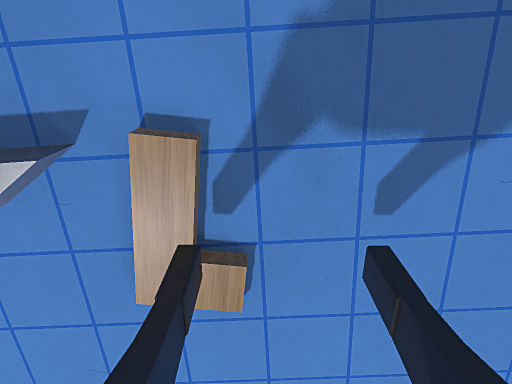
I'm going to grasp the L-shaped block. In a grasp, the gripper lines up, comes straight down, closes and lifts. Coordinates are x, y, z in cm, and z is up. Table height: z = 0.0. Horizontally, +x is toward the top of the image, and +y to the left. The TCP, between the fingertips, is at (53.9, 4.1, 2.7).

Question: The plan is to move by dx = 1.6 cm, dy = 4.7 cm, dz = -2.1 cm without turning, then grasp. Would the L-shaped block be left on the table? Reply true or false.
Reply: false
